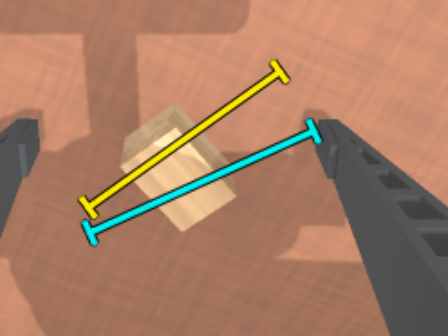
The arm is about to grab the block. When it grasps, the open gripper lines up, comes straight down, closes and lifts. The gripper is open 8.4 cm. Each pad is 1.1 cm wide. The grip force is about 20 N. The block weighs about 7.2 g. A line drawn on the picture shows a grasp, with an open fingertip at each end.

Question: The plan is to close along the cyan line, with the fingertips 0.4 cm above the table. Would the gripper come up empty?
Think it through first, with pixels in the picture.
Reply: Open fingertips: (89, 232) and (313, 131)
Way in: clear.
The fingers overlap it by 1.4 cm from their tips.
Width at the pads: 2.2 cm
Once gripped, the pads press on it about 5° from head-on.
Weight: about 7.2 g
Center of mass: (178, 166), 1.3 cm horizontally from the middle of where it's gripped
The pads can hold that.
Answer: No
